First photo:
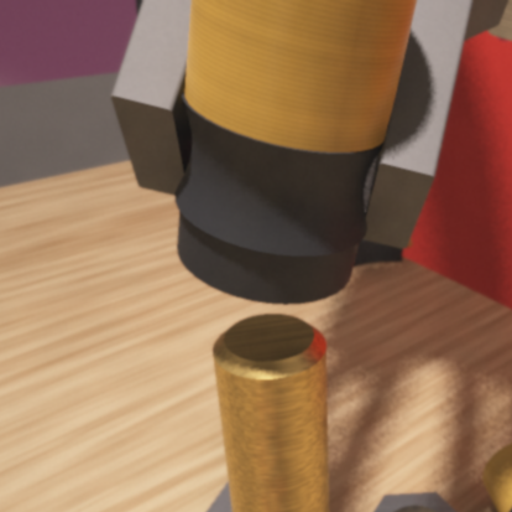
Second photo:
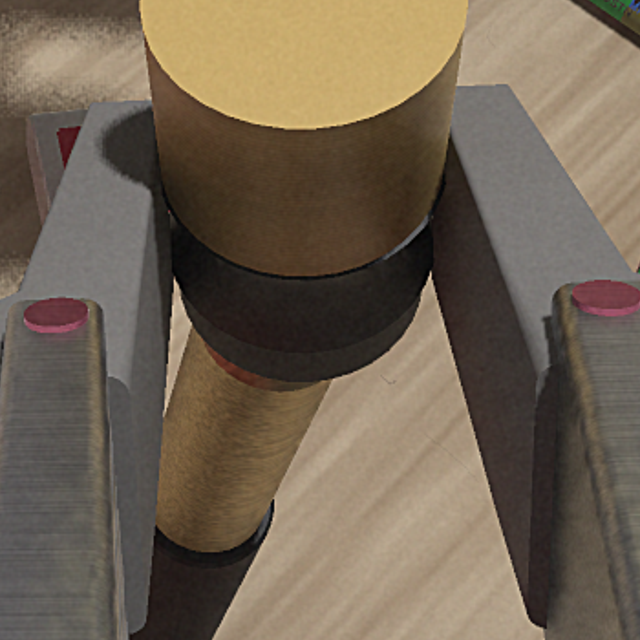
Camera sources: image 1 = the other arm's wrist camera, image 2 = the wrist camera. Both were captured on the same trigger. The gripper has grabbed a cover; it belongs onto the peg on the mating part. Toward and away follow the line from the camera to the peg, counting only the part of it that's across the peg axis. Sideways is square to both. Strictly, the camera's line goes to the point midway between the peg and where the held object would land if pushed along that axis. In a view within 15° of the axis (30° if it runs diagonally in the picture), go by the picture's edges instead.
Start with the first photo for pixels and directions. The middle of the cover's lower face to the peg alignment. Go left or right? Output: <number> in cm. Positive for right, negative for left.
0.0
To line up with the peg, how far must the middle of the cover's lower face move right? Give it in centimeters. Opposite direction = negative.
0.0
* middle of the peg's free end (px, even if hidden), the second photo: [277, 313]
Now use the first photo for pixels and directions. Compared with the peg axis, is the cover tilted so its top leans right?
yes
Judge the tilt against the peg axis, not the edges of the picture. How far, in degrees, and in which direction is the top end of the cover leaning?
11° to the right
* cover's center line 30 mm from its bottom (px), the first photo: [296, 65]
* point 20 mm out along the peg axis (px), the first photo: [261, 224]
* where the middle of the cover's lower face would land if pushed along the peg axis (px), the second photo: [277, 328]
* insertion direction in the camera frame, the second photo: [-0.09, 0.51, 0.85]
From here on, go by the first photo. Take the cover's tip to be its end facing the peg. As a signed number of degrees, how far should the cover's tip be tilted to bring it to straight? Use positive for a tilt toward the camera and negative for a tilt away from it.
+3°
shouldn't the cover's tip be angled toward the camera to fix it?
yes
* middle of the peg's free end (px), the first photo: [269, 336]
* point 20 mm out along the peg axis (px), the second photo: [311, 227]
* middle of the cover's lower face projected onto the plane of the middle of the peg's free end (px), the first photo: [272, 329]
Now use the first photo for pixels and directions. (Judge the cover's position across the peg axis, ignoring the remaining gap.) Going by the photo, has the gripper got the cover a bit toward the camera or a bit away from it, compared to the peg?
A bit away from the camera, 2 mm.
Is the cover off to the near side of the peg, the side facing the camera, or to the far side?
far
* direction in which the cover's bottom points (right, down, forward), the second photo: [0.10, 0.53, 0.84]
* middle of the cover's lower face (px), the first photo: [267, 258]
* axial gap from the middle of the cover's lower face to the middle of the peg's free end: 1.3 cm
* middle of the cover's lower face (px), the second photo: [299, 273]
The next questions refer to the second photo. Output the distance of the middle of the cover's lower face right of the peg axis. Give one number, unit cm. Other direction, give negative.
0.1
